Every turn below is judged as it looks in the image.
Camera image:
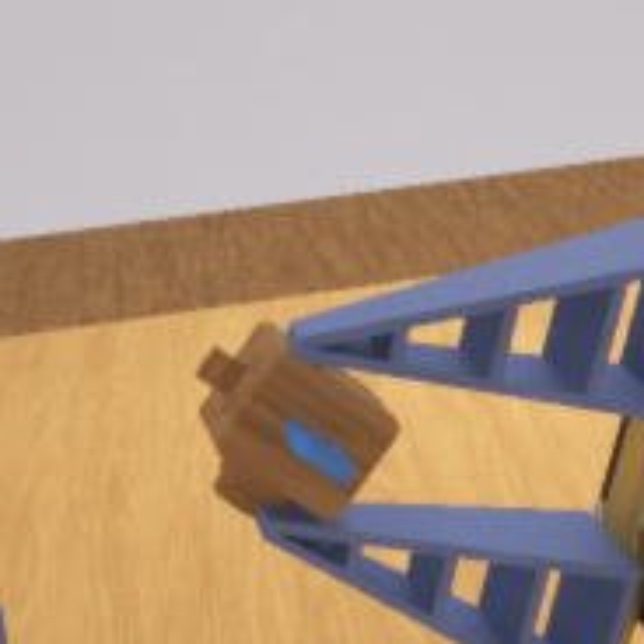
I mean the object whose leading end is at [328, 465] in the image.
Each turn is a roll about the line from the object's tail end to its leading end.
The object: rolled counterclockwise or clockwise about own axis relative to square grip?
clockwise
